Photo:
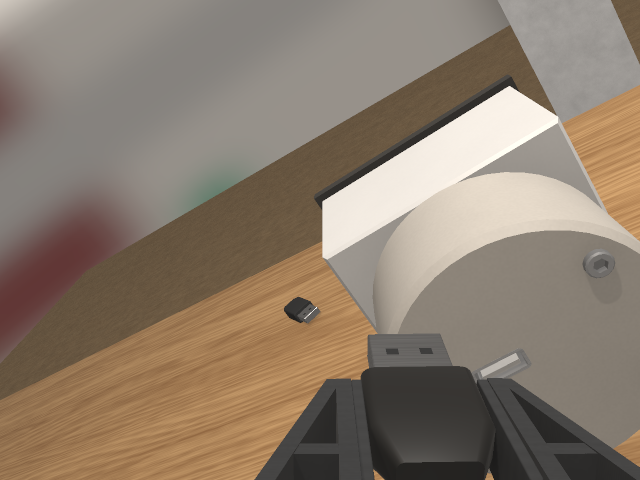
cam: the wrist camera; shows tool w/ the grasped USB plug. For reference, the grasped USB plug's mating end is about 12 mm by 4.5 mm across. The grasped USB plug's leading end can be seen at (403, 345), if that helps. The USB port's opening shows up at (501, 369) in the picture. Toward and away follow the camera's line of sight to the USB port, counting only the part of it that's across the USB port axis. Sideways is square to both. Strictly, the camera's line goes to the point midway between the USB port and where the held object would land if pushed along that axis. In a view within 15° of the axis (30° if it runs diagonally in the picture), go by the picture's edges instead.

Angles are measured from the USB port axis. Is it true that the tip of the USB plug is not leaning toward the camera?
Yes
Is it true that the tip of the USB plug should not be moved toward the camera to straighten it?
No
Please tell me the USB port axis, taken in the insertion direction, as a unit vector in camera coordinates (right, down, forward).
[0.01, -0.39, 0.92]
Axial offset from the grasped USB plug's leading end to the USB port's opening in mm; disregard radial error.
37.3 mm
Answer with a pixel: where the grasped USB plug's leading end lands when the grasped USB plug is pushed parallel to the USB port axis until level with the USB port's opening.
(383, 251)
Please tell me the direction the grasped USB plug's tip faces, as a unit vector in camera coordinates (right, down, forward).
[-0.01, -0.35, 0.94]
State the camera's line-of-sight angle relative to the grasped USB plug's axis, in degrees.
31°
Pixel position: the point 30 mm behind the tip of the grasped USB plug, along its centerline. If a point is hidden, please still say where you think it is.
(438, 472)
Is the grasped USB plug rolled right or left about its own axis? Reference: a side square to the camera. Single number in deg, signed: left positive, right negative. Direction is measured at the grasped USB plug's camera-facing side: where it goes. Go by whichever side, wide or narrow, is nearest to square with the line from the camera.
-16
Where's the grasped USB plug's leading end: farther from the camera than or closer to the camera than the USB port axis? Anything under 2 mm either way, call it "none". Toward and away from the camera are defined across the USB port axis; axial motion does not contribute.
closer
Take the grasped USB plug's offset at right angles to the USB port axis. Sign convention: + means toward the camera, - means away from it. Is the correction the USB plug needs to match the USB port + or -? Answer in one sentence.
The correction is -.
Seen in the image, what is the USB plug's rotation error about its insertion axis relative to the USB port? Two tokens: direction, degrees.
clockwise 33
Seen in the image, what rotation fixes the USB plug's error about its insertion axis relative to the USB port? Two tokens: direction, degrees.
anticlockwise 33
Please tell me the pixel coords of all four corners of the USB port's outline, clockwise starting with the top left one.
(473, 374), (519, 350), (528, 364), (482, 387)
